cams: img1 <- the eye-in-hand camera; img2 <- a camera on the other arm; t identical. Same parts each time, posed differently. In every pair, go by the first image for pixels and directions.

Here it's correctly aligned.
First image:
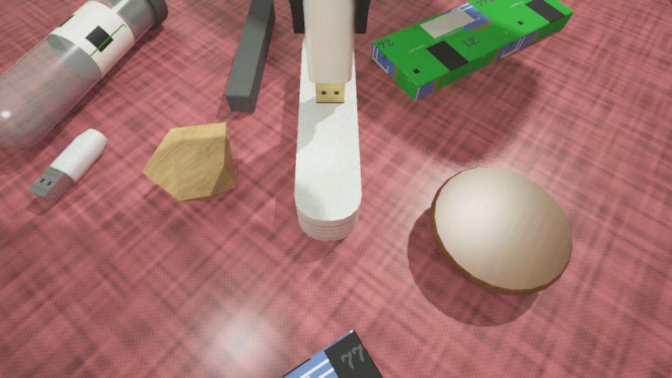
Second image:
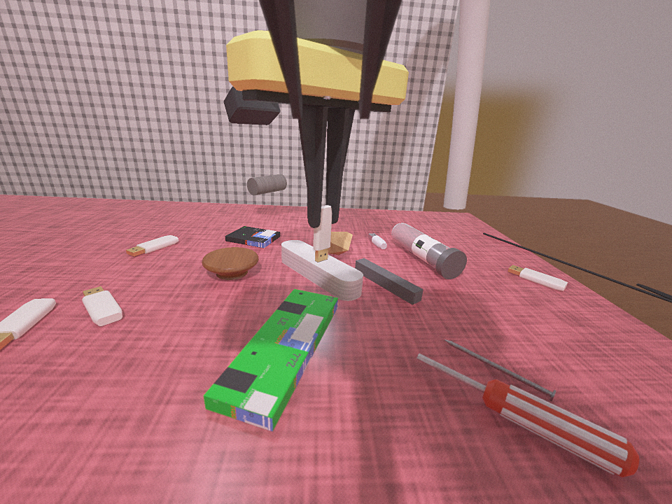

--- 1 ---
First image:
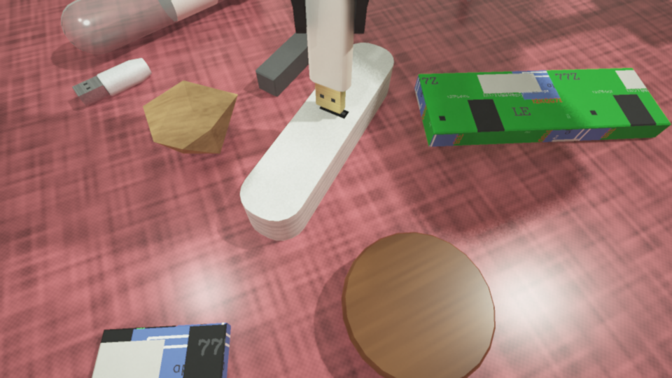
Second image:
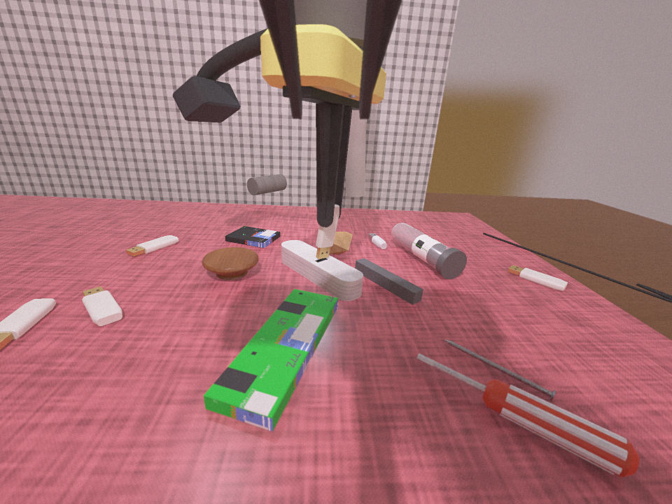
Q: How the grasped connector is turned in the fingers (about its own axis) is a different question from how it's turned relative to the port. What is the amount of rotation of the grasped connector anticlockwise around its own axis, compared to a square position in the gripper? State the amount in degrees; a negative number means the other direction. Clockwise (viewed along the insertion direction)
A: -31
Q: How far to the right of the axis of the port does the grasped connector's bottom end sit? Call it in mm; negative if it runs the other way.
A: -1.6
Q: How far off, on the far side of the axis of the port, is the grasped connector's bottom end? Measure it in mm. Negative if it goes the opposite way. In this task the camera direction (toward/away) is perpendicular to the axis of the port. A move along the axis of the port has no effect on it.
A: 0.1
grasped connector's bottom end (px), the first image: (330, 106)
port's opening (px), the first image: (334, 110)
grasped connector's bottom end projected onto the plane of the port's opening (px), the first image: (330, 109)
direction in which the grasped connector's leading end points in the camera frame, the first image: [-0.01, 0.61, 0.79]

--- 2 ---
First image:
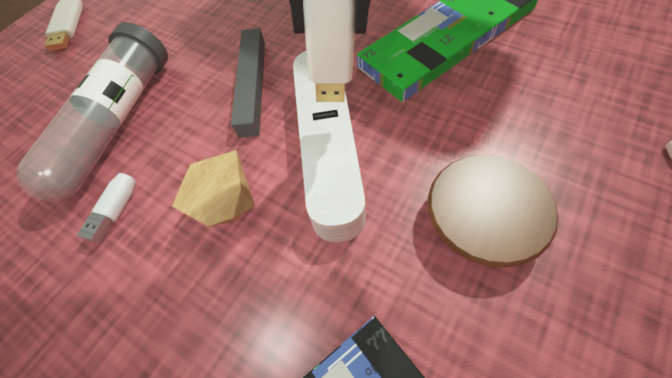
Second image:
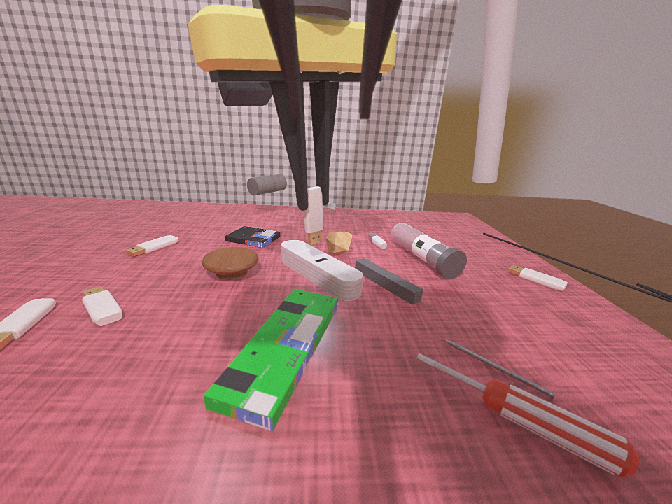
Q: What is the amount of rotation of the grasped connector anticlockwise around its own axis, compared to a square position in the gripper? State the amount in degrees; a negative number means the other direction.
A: 0
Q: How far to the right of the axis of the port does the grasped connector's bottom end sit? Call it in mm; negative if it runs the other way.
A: 3.4
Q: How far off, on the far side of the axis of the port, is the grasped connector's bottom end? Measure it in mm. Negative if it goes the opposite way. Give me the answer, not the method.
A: -5.7
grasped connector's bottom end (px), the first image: (330, 98)
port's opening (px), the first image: (325, 115)
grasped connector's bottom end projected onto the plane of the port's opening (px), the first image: (333, 123)
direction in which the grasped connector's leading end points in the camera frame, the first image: [-0.01, 0.50, 0.87]

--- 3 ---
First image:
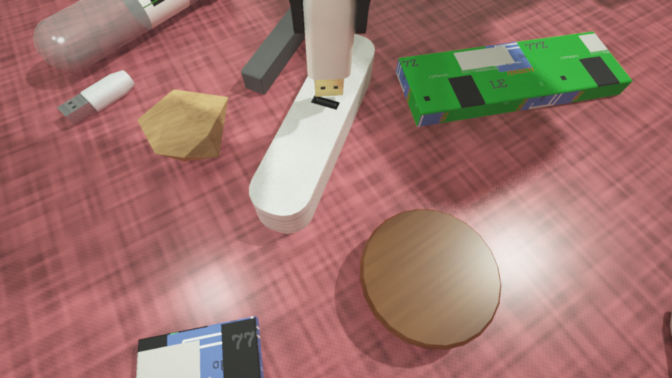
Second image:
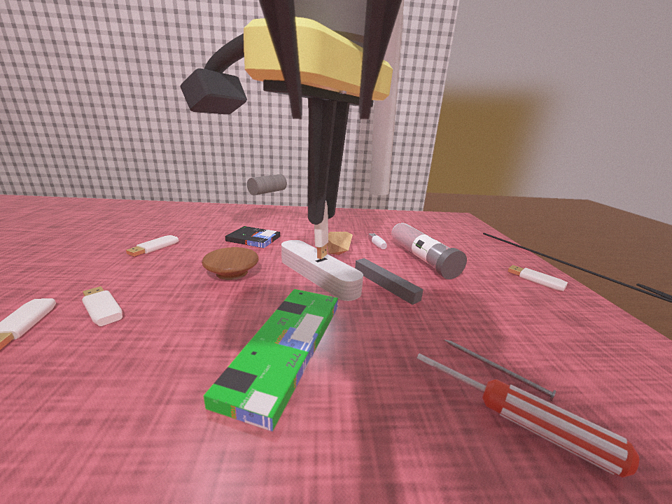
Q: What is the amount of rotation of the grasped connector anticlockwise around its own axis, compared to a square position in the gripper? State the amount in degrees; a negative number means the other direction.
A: 4
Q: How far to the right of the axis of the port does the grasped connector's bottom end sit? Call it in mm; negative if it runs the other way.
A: 1.5
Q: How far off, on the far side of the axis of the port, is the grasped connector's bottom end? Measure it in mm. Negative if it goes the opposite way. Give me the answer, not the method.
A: 1.7
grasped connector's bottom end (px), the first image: (328, 92)
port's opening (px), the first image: (325, 102)
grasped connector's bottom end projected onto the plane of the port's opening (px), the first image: (328, 99)
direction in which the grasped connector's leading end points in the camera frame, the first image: [-0.03, 0.40, 0.92]
